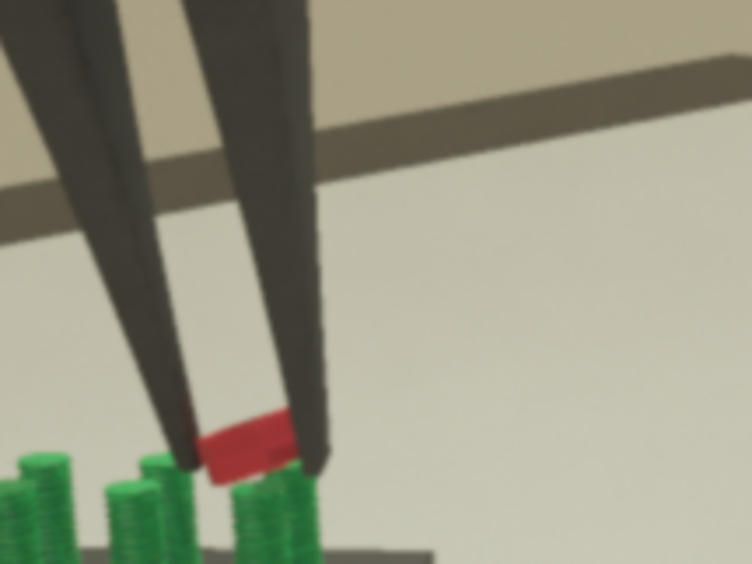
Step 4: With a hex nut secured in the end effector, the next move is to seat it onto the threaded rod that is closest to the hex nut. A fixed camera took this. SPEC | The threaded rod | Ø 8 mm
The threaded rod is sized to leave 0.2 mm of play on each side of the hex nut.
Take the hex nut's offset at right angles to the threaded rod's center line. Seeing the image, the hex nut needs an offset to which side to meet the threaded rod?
The left

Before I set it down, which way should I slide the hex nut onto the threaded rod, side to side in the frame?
Left

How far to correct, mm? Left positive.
0.7 mm

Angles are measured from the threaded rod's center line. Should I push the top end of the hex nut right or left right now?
Right

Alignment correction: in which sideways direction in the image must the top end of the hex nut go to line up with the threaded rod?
Right

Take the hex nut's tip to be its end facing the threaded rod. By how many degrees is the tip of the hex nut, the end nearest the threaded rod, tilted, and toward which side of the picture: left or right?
16° to the right

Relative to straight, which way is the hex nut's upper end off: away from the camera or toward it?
Its upper end is off away from the camera.

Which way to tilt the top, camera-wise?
Toward the camera.

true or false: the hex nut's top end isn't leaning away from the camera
false
